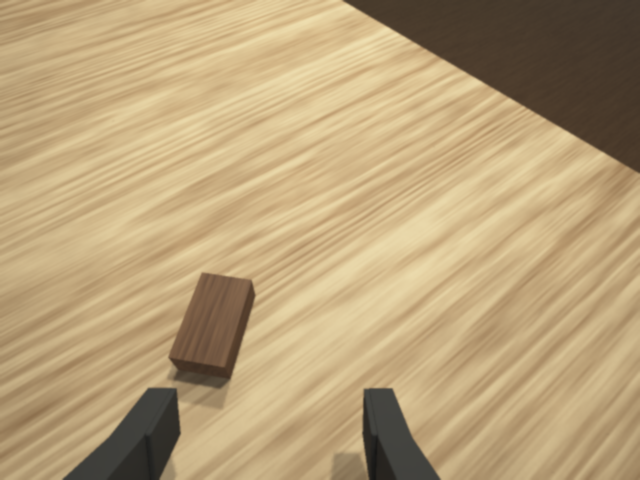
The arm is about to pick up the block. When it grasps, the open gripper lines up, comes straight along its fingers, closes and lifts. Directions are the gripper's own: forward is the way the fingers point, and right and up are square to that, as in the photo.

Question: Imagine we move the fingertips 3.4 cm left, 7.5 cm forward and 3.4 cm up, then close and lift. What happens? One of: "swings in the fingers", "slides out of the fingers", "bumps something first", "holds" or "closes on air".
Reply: holds

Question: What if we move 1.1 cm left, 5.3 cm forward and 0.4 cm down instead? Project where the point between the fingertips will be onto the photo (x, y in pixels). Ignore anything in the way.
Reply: [260, 354]

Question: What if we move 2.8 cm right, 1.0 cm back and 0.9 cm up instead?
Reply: [339, 406]

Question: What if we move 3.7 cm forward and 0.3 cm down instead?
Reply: [279, 370]

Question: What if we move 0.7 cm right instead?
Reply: [288, 410]
